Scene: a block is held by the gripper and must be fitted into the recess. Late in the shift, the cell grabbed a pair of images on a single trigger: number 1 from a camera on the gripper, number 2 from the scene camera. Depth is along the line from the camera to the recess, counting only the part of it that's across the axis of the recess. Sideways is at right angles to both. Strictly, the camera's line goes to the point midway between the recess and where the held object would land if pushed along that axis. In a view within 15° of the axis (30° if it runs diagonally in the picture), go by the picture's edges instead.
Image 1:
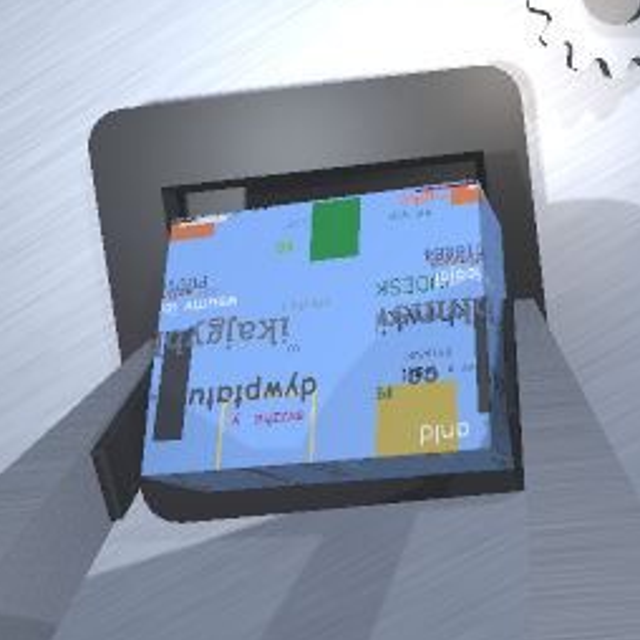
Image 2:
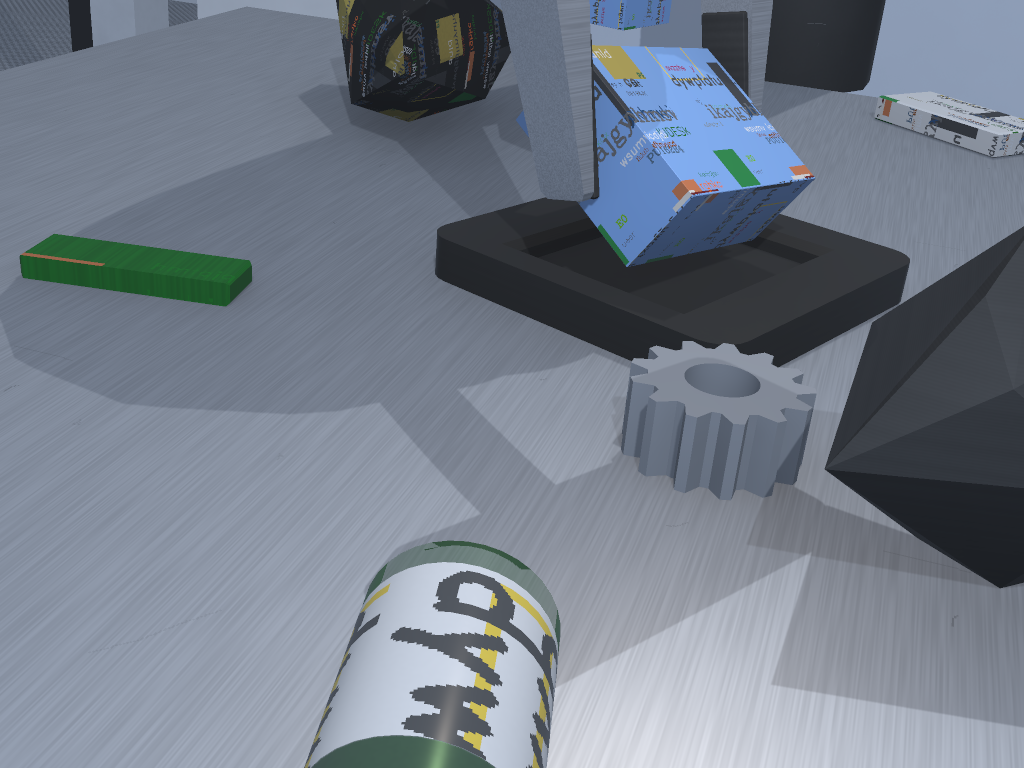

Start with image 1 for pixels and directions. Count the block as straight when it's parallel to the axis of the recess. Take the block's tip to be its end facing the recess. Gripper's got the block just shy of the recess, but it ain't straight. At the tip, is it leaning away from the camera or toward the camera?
Away
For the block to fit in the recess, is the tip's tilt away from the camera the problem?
Yes
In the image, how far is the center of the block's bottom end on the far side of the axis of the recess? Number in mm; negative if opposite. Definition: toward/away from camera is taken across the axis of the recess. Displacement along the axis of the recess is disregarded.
+2.0
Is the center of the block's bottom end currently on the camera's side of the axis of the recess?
no
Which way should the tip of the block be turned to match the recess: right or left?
Left
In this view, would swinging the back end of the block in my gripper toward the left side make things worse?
Yes
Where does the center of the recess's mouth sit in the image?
[337, 297]
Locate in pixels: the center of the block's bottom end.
[359, 355]
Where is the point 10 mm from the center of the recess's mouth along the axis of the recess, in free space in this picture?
[326, 312]
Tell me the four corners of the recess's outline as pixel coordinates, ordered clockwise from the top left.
[172, 196], [474, 161], [502, 399], [206, 428]
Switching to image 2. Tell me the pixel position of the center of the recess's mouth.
[672, 246]
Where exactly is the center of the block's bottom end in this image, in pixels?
[640, 183]
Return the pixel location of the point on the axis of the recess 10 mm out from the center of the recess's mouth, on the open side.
[678, 205]
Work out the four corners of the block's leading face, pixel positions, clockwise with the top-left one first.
[515, 120], [651, 113], [752, 240], [626, 267]
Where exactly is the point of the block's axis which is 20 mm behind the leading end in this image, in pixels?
[696, 121]
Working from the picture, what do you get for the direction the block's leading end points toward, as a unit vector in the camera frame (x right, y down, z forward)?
[-0.54, 0.58, 0.61]
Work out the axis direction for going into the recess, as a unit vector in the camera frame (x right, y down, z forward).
[-0.08, 0.89, 0.44]
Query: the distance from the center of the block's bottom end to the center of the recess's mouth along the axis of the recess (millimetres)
14.5 mm
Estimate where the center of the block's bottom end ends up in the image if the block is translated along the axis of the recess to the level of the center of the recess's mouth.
[632, 243]
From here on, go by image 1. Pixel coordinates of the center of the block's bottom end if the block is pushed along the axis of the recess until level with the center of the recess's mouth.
[372, 330]
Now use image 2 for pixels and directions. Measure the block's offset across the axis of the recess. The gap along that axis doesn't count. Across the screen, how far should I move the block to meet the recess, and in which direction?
9.2 mm to the right
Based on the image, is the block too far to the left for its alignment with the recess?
Yes
